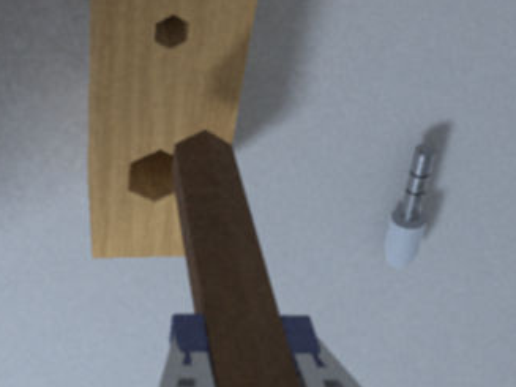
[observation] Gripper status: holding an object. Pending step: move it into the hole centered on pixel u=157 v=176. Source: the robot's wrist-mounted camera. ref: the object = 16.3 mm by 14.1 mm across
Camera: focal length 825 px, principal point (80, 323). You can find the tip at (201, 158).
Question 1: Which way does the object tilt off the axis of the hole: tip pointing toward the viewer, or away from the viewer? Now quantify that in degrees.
9° away
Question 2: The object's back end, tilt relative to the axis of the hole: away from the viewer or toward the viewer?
toward
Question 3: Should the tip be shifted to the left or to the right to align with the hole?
left
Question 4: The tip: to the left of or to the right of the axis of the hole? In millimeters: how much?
12 mm right
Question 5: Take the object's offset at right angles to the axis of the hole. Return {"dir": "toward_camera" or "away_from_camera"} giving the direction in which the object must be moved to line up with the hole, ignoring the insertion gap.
{"dir": "away_from_camera"}
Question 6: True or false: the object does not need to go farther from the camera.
False
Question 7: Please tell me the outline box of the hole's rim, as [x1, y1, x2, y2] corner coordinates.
[128, 151, 187, 200]
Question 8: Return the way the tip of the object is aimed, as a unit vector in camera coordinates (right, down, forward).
[0.00, -0.66, 0.75]
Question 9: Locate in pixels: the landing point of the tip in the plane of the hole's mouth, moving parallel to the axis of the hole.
(194, 123)
